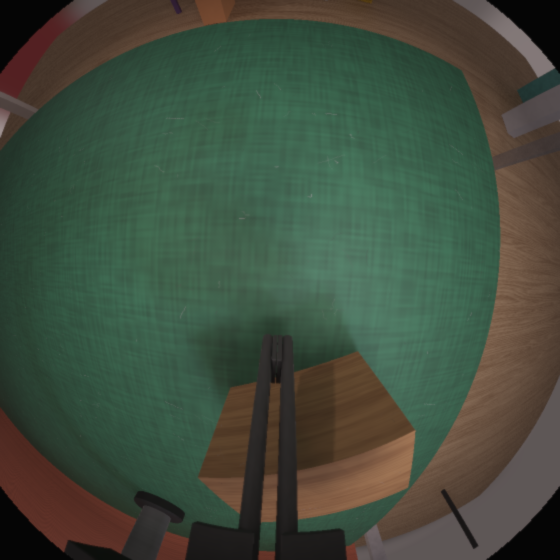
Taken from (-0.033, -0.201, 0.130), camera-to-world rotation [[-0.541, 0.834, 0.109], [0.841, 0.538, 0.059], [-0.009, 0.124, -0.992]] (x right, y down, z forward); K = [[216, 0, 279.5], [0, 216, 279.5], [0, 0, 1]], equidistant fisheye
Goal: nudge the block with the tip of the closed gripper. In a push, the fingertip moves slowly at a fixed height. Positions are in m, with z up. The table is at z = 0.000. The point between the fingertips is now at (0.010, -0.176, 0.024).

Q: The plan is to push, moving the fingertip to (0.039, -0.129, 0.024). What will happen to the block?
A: It slides, and turns clockwise by about 5° (seen from above).

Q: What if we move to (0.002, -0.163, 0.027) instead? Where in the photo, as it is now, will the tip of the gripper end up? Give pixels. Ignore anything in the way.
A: (307, 349)

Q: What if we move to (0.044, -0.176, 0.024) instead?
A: (246, 388)
